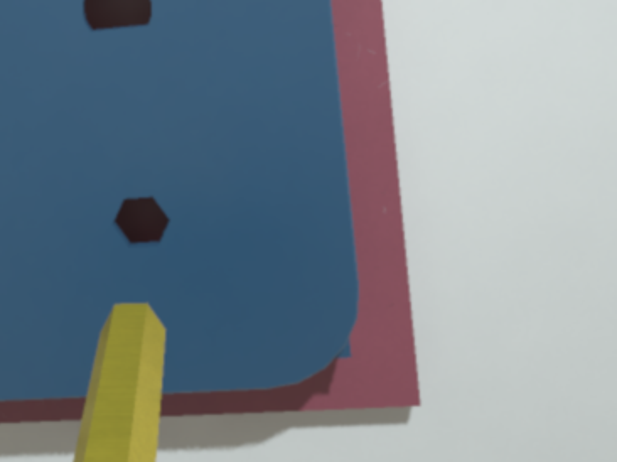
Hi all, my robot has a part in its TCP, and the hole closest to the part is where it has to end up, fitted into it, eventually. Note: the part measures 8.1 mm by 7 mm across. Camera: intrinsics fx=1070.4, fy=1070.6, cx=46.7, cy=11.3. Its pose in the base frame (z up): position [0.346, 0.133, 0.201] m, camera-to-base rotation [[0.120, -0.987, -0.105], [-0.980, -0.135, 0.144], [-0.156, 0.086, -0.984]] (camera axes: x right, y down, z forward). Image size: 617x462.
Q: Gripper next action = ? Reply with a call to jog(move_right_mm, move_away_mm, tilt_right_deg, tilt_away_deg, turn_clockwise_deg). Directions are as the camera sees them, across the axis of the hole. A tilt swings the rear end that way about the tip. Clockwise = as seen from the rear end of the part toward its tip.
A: jog(-2.2, -5.0, -1, -2, -2)

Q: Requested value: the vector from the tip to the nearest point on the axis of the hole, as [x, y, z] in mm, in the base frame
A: [5.1, 1.7, 0.0]

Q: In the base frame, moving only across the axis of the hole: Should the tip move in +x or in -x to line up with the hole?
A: +x

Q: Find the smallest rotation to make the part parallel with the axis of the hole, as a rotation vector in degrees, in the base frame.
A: [-1, 2, 0]
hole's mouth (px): (141, 222)
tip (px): (133, 330)
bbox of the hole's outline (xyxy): [113, 196, 168, 247]
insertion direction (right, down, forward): [0.16, -0.09, 0.98]
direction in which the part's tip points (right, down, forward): [0.14, -0.12, 0.98]
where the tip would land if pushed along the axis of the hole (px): (148, 256)
